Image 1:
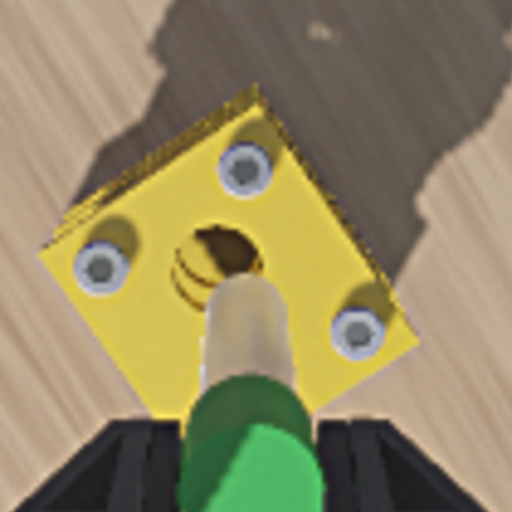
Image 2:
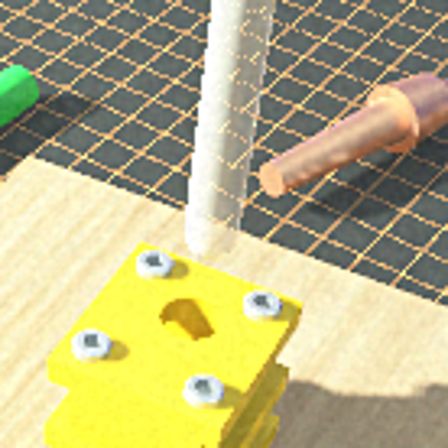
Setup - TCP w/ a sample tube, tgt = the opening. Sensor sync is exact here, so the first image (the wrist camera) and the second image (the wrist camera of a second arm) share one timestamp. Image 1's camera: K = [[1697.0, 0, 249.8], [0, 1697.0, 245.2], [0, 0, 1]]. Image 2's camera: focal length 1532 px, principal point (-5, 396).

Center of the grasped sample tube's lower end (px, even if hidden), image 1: (245, 305)
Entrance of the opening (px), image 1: (217, 270)
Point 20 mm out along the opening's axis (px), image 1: (215, 303)
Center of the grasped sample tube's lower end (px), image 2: (208, 252)
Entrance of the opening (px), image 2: (191, 318)
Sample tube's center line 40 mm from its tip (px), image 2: (238, 42)
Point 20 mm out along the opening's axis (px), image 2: (203, 229)
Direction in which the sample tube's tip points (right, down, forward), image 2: [-0.01, 0.69, 0.72]
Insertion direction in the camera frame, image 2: [-0.01, 0.69, 0.72]
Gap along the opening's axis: 17.7 mm
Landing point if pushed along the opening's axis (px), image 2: (197, 331)
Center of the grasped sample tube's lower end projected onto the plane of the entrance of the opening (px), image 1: (244, 276)
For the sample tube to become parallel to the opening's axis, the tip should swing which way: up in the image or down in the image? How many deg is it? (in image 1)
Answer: 0°
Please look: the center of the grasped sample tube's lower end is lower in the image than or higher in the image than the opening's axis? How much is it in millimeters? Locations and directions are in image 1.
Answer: Lower, 0.7 mm
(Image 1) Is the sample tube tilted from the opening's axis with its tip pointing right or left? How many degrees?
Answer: 0°
